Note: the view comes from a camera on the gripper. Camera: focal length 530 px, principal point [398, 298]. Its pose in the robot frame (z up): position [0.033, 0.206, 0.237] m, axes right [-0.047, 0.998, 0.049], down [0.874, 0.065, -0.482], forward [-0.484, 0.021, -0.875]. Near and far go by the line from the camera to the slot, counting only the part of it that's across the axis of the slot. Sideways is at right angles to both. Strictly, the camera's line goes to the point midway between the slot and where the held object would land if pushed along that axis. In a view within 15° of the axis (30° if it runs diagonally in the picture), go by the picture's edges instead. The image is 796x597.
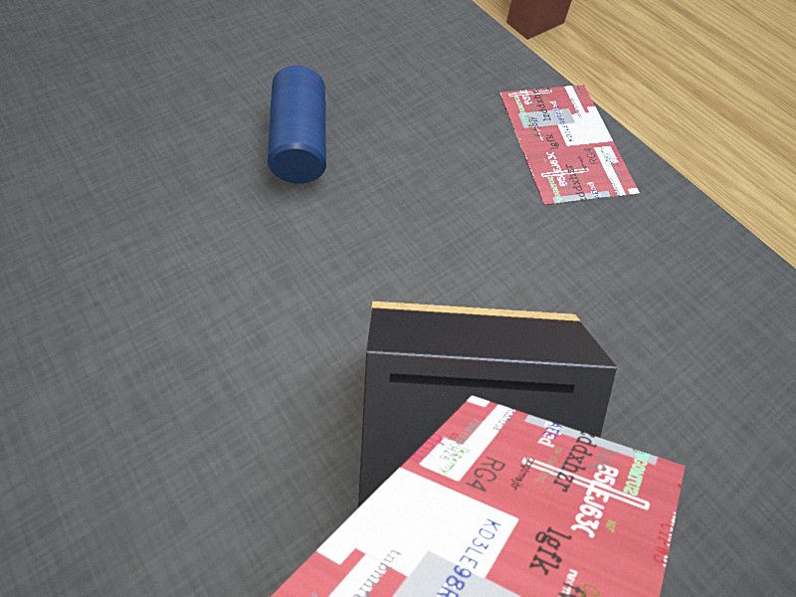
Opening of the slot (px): [482, 383]
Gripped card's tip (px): [568, 428]
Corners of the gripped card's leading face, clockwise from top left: [476, 397], [678, 463], [677, 466], [476, 399]
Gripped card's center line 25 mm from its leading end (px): [536, 482]
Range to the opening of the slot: 16.4 cm
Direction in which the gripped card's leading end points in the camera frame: [0.54, -0.28, 0.80]

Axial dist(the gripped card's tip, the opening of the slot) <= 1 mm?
No
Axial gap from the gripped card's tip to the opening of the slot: 25.0 mm
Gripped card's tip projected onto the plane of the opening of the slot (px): [543, 380]

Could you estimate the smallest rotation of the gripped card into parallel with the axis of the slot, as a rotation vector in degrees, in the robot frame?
[-21, -1, 24]

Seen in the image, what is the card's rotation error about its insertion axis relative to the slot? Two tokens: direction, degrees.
anticlockwise 2

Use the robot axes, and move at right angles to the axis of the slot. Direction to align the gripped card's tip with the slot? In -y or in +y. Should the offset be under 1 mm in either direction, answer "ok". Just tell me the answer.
-y

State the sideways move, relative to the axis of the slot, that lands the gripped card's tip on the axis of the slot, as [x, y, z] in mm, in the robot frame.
[1.5, -18.3, -1.7]

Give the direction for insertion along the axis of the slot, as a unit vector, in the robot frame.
[-0.76, 0.00, -0.65]

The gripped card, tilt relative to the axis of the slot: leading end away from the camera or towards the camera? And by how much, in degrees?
15° away

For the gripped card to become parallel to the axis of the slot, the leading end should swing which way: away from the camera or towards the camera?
Towards
